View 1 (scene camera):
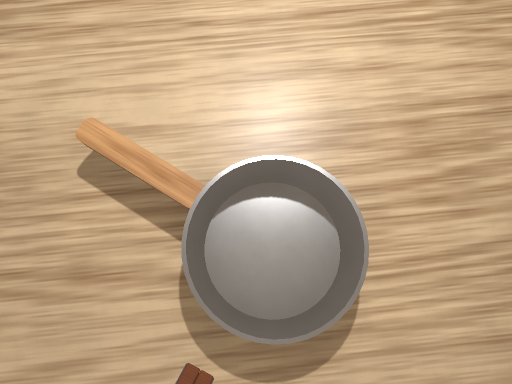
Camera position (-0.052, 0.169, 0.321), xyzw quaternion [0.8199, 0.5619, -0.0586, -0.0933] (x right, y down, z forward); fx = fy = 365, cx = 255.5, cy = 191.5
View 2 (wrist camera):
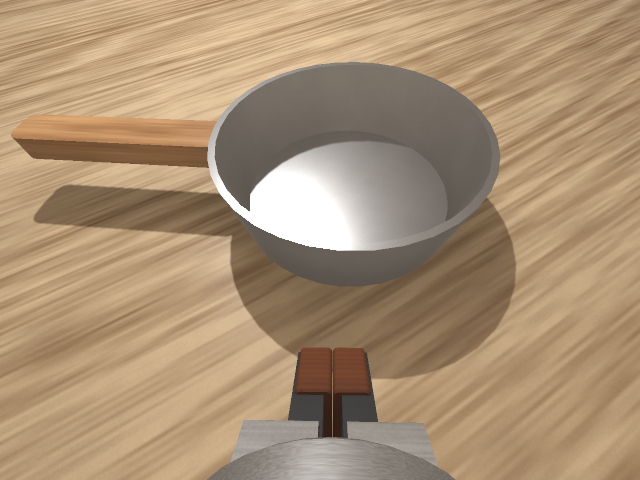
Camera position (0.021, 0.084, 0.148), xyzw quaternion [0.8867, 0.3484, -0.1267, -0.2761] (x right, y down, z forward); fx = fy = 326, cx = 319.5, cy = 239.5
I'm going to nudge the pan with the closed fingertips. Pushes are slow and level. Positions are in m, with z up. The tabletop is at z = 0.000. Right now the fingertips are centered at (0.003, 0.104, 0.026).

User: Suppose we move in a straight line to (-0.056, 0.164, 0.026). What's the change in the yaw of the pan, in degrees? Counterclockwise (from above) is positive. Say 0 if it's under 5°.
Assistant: 0

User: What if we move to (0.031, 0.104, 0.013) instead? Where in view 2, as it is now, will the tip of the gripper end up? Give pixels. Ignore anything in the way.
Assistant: (393, 447)

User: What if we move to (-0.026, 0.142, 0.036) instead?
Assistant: (342, 250)

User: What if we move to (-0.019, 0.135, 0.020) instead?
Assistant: (344, 290)
